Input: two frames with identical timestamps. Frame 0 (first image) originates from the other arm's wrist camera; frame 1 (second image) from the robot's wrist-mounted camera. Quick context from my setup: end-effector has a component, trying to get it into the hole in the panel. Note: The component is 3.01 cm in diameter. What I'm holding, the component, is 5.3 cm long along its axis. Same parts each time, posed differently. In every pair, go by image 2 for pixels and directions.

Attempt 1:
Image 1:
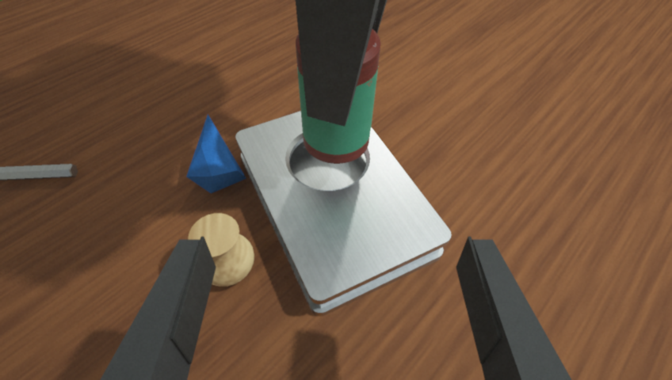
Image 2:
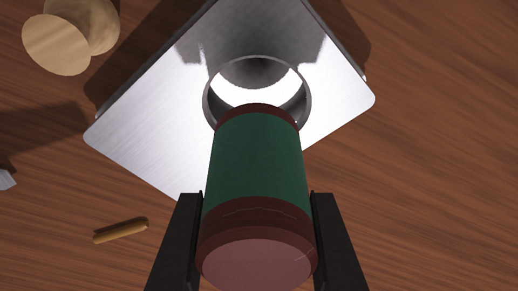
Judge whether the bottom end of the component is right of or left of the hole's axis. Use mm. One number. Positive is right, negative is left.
0
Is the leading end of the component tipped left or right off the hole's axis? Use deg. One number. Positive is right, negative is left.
0.0
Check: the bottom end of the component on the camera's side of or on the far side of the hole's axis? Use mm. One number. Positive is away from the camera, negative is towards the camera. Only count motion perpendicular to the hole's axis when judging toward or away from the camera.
4
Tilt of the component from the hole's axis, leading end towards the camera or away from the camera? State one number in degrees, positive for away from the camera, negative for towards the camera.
0.0
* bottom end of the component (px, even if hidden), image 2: (256, 134)
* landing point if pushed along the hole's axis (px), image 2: (256, 115)
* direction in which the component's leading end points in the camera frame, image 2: [0.00, -0.65, 0.76]

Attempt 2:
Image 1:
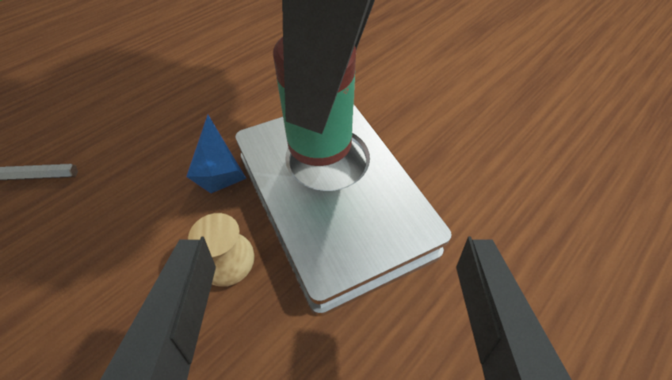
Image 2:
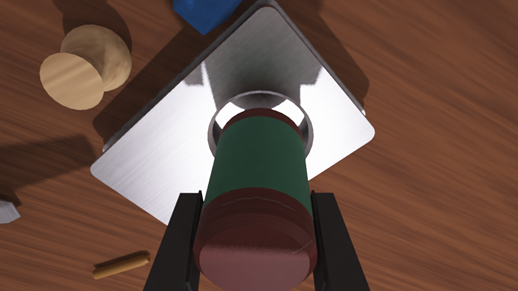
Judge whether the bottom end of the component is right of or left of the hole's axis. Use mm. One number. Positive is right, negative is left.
0
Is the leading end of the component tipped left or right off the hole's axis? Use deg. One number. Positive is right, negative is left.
2.4
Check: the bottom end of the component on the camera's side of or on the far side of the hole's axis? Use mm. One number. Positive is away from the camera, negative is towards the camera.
-4
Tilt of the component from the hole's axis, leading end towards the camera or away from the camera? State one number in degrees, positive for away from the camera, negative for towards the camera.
0.2
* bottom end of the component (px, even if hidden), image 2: (261, 142)
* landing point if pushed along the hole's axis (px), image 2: (260, 130)
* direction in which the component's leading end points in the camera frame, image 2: [0.04, -0.56, 0.83]

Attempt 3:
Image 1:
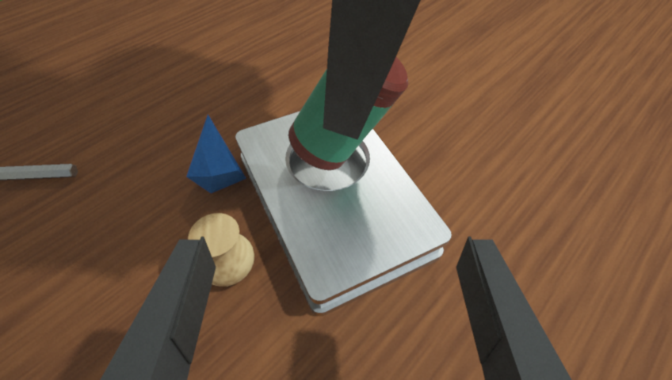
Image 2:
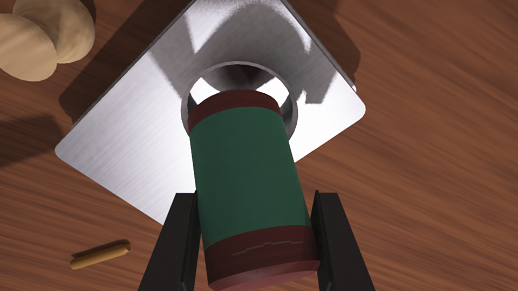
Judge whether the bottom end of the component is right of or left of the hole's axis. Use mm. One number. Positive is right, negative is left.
-2
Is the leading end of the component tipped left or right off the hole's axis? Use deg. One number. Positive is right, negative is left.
-14.1
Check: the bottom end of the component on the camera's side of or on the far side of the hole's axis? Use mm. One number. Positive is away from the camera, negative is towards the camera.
-5
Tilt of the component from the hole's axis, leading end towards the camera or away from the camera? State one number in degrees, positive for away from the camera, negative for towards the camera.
-26.2
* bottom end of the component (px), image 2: (233, 113)
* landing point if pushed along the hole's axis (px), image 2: (234, 103)
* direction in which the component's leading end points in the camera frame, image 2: [-0.19, -0.88, 0.44]

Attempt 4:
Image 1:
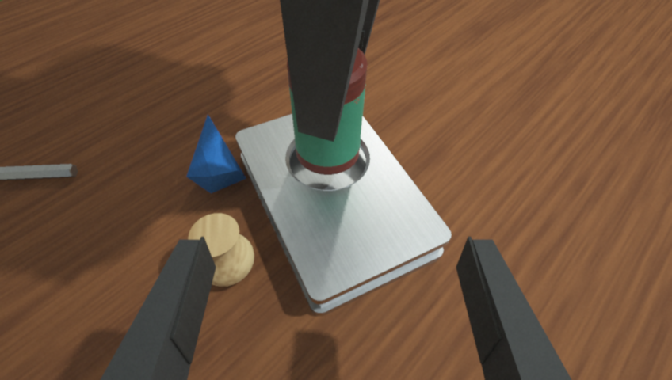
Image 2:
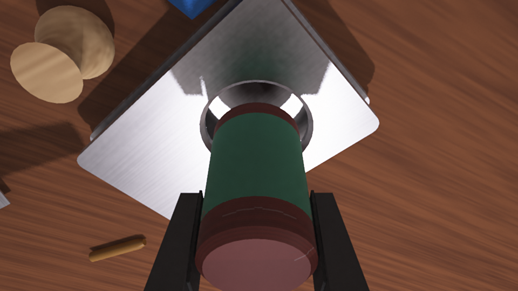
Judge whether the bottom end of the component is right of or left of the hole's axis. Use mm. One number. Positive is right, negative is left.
0
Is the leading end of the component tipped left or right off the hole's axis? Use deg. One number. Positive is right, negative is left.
0.0
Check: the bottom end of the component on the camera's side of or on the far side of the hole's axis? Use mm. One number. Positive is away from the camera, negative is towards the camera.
0
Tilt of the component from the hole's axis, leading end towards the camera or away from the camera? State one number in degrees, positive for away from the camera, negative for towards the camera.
0.0
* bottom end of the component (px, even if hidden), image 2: (256, 134)
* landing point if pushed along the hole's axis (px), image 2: (256, 130)
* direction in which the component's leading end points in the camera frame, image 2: [0.00, -0.65, 0.76]

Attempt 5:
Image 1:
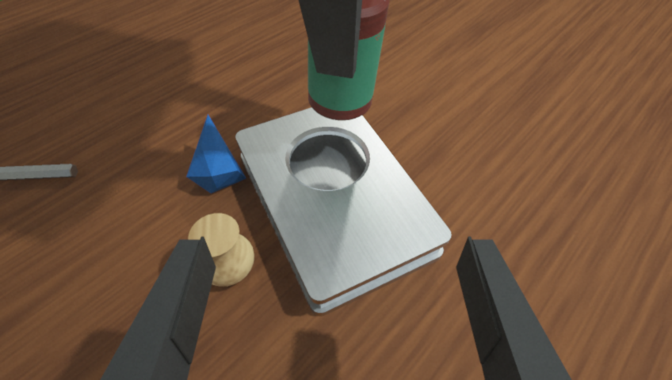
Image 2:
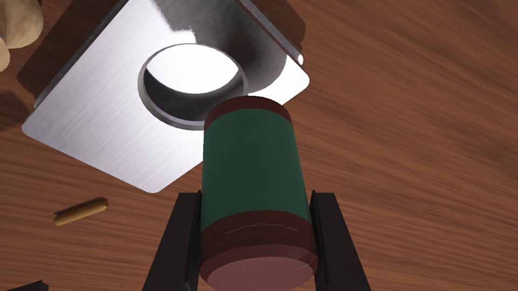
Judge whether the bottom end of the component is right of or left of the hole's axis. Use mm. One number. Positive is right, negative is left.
19
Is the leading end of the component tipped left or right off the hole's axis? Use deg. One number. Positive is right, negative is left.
0.0
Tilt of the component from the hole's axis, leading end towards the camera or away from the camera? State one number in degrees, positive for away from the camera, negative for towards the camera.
-2.9
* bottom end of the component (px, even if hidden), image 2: (247, 124)
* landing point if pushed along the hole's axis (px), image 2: (244, 90)
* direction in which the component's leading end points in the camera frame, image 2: [-0.07, -0.76, 0.64]

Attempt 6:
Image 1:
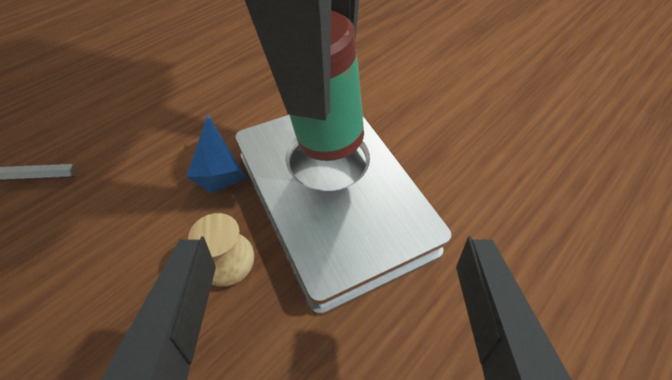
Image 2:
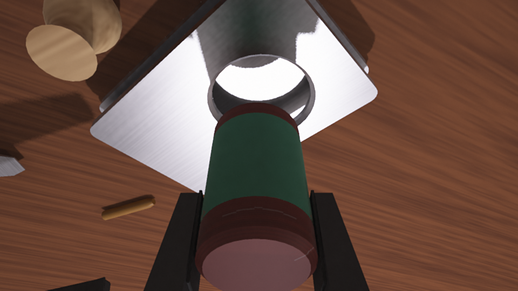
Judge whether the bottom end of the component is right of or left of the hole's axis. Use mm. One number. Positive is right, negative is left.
-2
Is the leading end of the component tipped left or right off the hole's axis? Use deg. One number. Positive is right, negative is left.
1.1
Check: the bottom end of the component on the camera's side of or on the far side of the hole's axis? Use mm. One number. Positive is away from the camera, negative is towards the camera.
2
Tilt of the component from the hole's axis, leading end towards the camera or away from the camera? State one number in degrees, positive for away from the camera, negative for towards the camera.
8.1
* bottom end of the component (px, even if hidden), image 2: (256, 134)
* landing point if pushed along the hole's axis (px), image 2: (255, 105)
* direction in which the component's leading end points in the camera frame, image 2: [0.00, -0.65, 0.76]
